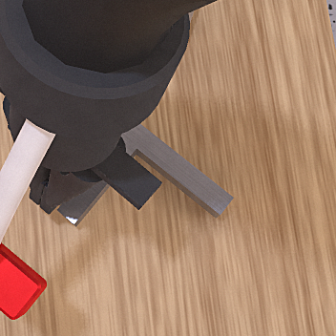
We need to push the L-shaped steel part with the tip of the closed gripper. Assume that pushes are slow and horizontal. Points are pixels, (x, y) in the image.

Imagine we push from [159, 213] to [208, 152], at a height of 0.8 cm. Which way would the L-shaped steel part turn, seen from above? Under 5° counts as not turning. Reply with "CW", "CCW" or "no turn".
CCW
